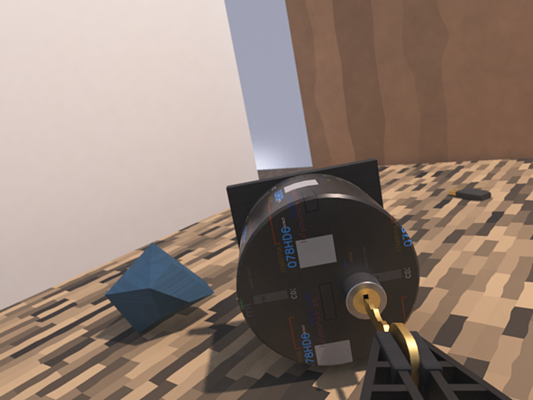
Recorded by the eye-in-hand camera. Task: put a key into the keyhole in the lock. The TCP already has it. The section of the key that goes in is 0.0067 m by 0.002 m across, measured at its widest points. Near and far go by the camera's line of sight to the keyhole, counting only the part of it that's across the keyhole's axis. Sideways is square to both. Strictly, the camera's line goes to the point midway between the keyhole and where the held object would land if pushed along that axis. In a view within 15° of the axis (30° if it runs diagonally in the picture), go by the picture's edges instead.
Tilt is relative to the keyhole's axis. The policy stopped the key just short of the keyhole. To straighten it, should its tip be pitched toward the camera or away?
Its tip should be pitched away from the camera.

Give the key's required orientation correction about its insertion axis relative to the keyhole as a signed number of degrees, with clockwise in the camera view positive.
-11°

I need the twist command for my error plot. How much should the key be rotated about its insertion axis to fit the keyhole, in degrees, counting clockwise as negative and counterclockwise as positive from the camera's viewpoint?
11°
